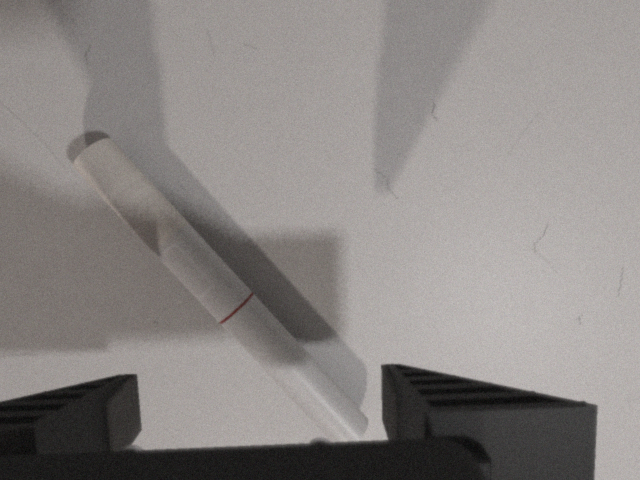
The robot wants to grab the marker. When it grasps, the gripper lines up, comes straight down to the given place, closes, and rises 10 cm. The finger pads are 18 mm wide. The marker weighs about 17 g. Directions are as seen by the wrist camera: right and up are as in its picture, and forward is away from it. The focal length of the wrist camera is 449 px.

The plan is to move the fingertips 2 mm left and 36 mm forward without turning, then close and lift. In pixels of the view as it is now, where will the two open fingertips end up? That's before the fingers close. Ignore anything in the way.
(171, 367) and (362, 360)

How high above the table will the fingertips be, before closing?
7 mm

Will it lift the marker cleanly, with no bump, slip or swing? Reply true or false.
true
